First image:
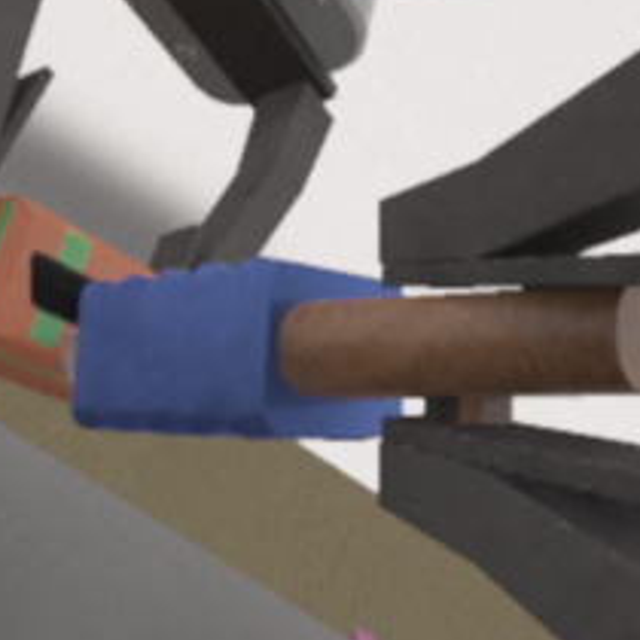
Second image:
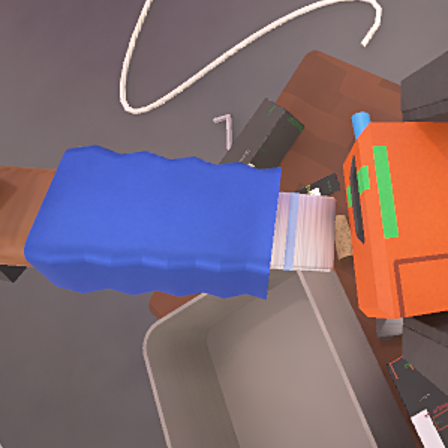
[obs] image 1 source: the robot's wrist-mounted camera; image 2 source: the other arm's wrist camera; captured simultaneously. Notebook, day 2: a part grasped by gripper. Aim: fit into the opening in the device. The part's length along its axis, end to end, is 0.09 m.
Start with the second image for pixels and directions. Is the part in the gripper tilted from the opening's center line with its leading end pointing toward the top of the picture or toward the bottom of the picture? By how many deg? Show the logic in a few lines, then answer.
Leading end at (332, 238)
50 mm back along its center line: (70, 218)
If it were straight, that would be at (63, 265)
The difference has a component of 46.5 px toward the top of the picture
At about 5.35 px/mm, that's 46.5 / 5.35 = 8.7 mm
Its tail end leans asin(8.7 / 50) = 10° that way, so its leading end points toward the bottom of the picture
Answer: 10 deg down
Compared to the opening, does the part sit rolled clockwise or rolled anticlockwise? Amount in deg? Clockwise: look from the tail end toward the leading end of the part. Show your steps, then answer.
Across its leading end, its midline runs from (330, 273) to (333, 205)
Matched to the opening, that would run from (329, 275) to (335, 202)
So it's rolled about 15° anticlockwise
Answer: 15 deg anticlockwise
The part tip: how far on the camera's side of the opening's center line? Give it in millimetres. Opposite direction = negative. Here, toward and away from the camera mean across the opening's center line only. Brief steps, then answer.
The second image: leading end at (332, 238), opening at (355, 201)
The first image: leading end at (107, 360), opening at (74, 298)
Let g be the gap along the axis, d the offset away from the second image's camera, and s the offset downward in the second image
s ≈ 7.4 mm
In the second image it looks 5.7 mm out along the axis: 0.98 g + 0.21 d - 0.01 s = 5.7
In the first image it looks 9.6 mm across the axis (down is positive): 0.85 d + 0.53 s = 9.6
Solving: g = 4.5 mm, d = 6.7 mm
Answer: -6.7
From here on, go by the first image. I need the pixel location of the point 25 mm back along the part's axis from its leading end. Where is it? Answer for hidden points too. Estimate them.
(205, 356)
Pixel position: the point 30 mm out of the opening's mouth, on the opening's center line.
(218, 298)
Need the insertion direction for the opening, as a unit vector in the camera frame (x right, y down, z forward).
[-0.85, 0.01, 0.53]
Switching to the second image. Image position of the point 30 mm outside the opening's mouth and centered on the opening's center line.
(201, 213)
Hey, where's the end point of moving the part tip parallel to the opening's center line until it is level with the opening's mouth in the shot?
(352, 236)
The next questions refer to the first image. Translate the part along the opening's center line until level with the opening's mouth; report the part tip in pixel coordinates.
(88, 359)
